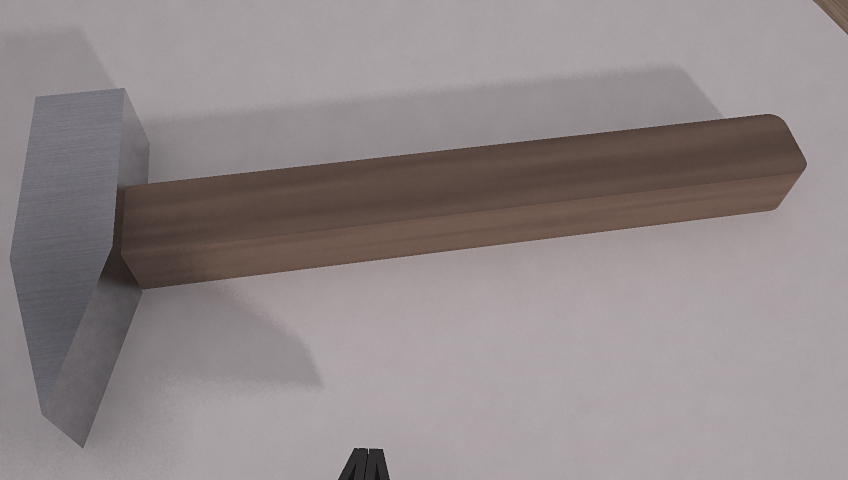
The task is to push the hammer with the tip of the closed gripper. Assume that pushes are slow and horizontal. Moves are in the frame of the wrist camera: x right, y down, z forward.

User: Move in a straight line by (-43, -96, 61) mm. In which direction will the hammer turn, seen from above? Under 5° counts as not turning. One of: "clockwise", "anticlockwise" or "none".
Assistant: anticlockwise

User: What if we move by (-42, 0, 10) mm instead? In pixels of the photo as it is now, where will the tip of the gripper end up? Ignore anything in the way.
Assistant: (179, 445)

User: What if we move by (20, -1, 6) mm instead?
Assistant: (465, 447)

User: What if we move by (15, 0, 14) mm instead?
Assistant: (439, 440)
